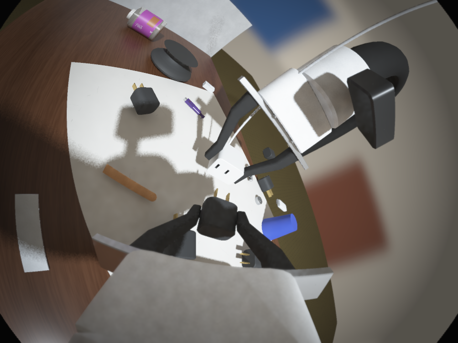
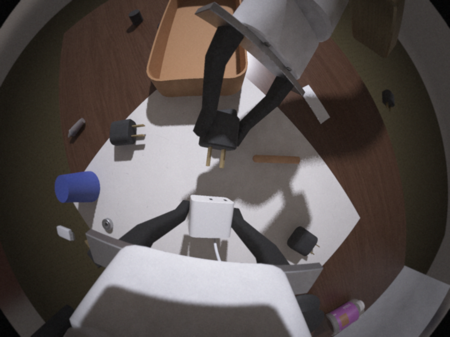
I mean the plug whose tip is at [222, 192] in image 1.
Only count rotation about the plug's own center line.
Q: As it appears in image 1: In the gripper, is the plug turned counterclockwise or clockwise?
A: Clockwise
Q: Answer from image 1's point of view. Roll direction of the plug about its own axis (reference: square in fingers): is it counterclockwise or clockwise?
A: Clockwise
